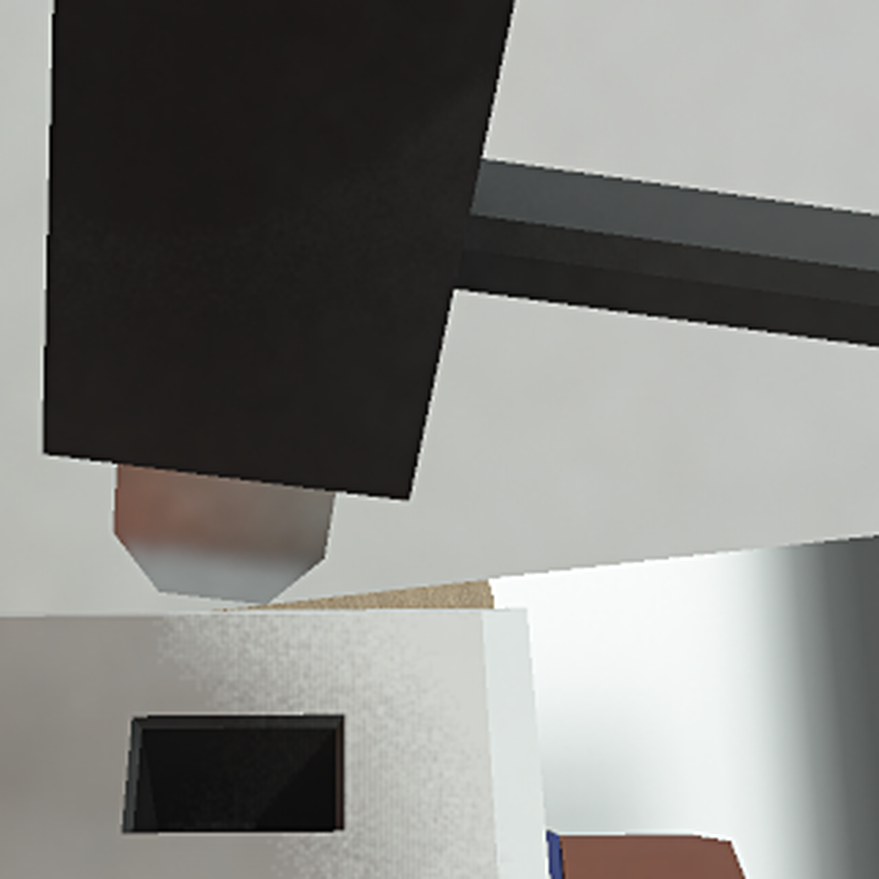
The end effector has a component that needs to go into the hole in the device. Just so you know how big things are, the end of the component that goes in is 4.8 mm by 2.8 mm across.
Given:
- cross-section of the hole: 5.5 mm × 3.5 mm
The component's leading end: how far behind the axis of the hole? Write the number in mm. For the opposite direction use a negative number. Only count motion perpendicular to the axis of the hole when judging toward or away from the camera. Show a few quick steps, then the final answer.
Tip at (215, 577), hole at (236, 772)
Gap along the axis ≈ 7.9 mm
Pushed straight in, it lands at (235, 776)
Its miss has a component of 4.5 px toward the viewer
Scale that way ≈ 29.26 px/mm
Offset = 4.5 / 29.26 = 0.2 mm
Answer: -0.2
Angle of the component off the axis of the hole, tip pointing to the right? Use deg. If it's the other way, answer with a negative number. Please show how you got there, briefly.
Tip at (215, 577)
10 mm back along its center line: (259, 205)
If it were straight, that would be at (179, 227)
The difference has a component of 81.6 px to the right
At about 50.63 px/mm, that's 81.6 / 50.63 = 1.6 mm
Its back end leans asin(1.6 / 10) = 9° that way, so its tip points to the left
Answer: -9
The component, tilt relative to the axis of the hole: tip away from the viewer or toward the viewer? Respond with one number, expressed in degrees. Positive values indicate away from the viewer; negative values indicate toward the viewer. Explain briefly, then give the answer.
If it were straight, the component would be seen about 43° from end-on
It's seen about 48° from end-on
Its back end leans 48 - 43 = 5° away from the viewer, so its tip points toward the viewer
Answer: -5
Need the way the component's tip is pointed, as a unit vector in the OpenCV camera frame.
[-0.13, 0.68, 0.72]
